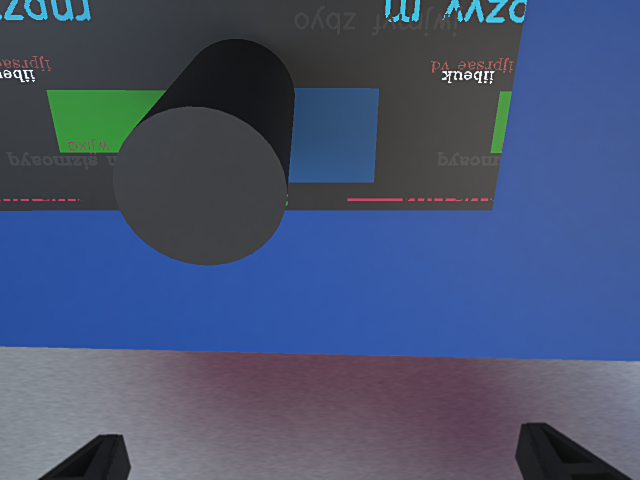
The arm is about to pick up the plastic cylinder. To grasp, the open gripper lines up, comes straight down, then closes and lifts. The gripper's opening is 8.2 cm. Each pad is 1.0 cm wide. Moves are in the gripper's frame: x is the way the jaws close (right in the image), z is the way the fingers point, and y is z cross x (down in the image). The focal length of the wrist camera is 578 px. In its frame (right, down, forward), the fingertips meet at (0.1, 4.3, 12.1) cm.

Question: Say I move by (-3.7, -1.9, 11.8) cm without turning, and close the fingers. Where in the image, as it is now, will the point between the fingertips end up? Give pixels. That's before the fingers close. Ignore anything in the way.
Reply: (217, 162)

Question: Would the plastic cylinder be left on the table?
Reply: No.

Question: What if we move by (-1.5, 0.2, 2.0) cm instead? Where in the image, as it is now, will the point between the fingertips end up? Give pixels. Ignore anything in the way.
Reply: (260, 386)

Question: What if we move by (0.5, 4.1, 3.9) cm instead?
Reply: (339, 438)
